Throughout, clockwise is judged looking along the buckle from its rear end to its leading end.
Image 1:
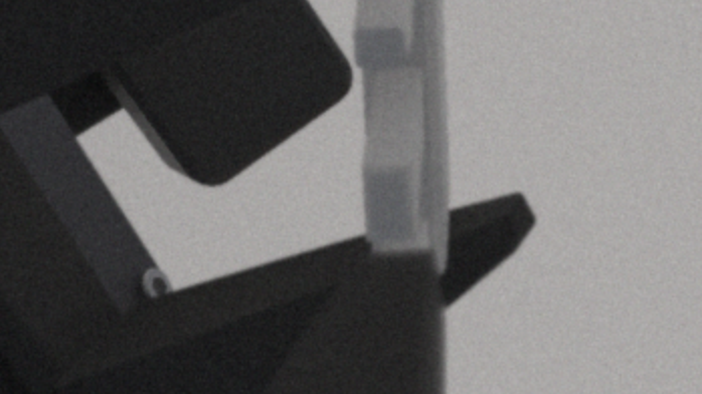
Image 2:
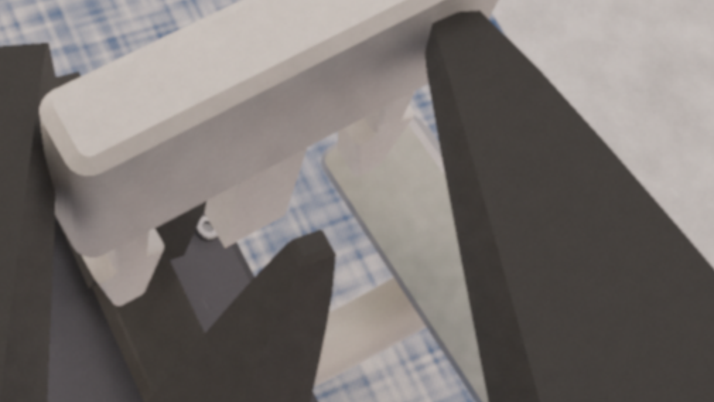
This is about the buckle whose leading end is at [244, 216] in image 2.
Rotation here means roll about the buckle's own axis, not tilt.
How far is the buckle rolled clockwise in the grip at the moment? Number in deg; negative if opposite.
-27

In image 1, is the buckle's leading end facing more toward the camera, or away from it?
Toward
